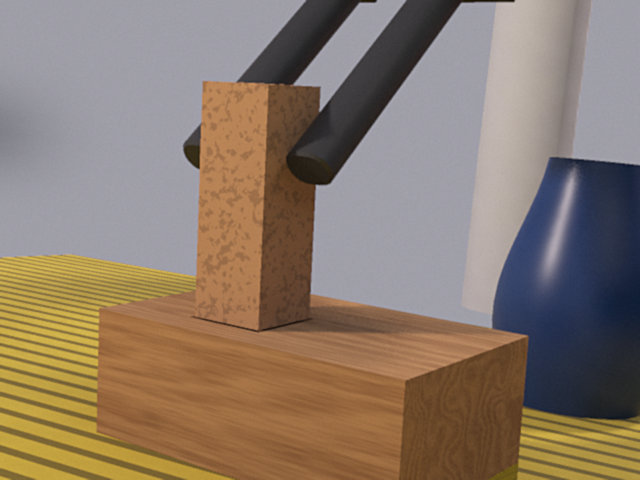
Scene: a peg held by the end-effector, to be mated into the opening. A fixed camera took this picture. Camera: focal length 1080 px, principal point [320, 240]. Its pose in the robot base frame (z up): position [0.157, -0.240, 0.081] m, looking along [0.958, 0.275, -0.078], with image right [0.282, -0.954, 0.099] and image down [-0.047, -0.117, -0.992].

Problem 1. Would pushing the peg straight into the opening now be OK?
Yes. It's lined up and straight, so guide it straight in.

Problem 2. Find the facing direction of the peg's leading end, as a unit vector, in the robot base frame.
[0.08, -0.03, -1.00]

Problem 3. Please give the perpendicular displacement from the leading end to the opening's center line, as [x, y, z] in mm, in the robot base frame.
[0.0, 0.0, 0.0]
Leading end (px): [252, 317]
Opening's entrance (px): [252, 317]
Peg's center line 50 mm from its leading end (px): [260, 129]
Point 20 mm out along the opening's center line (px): [255, 244]
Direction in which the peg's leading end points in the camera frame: [-0.05, 0.99, 0.14]

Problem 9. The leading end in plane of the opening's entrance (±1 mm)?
Yes
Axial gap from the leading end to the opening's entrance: 0.2 mm
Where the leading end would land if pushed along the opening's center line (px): [252, 317]
